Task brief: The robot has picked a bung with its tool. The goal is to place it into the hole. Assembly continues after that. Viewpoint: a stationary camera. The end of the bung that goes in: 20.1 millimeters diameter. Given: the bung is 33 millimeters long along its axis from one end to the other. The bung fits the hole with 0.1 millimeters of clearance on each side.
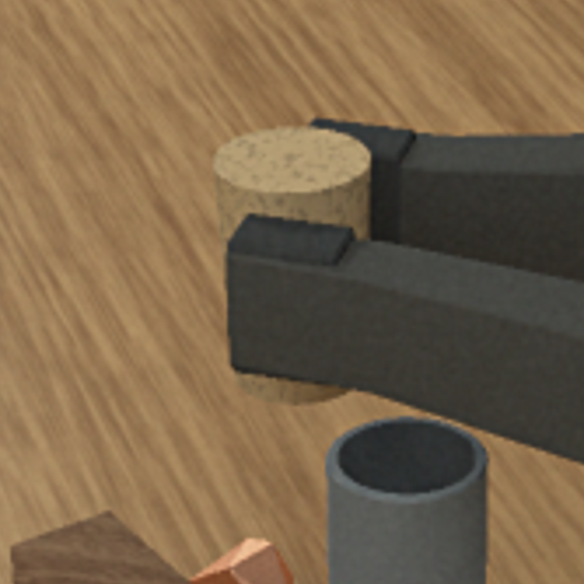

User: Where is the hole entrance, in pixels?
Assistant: [407, 457]

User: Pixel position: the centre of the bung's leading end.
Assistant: [298, 373]

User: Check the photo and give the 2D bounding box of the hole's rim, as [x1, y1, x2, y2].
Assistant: [337, 421, 476, 494]

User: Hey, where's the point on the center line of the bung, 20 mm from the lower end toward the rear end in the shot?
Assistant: [294, 245]

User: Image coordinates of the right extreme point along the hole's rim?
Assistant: [477, 456]

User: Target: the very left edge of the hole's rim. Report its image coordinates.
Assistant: [337, 458]

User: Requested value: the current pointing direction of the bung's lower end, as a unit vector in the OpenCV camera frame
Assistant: [0.02, 0.84, 0.55]

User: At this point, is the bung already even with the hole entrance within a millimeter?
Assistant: No

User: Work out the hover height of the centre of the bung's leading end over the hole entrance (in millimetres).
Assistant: 16

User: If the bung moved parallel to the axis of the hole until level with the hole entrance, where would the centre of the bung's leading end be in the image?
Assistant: [301, 468]

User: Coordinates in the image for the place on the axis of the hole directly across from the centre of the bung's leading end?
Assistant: [406, 362]

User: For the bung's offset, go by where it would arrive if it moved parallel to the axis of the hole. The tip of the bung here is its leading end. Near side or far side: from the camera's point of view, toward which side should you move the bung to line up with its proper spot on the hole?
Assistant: Far side

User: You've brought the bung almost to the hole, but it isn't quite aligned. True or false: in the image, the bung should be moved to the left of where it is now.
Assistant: False
